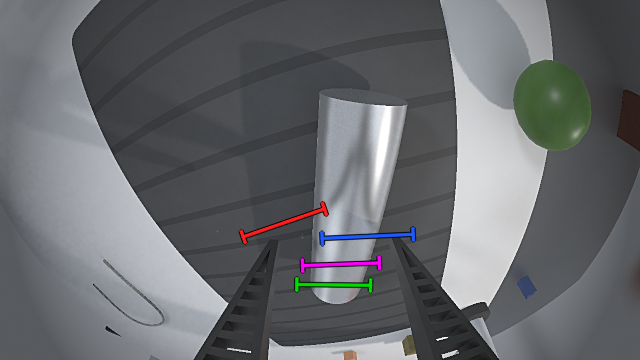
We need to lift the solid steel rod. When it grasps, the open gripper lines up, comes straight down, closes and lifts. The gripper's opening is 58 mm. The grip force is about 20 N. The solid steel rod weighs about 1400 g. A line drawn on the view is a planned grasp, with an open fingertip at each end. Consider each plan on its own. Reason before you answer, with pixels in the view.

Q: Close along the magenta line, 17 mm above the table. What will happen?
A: Open fingertips: (302, 265) and (379, 262)
Way in: clear.
The fingers overlap it by 23 mm from their tips.
Width at the pads: 40 mm
Once gripped, the pads press on it head-on.
Weight: about 1400 g
Center of mass: (347, 216), 50 mm horizontally from the middle of where it's gripped
That's more twist than the pads can resist.
Answer: It swings in the fingers, since they grip too far from its center of mass.

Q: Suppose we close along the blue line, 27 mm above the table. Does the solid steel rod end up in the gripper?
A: Open fingertips: (322, 238) and (413, 234)
Way in: a finger hits the solid steel rod at (321, 249).
Answer: No.
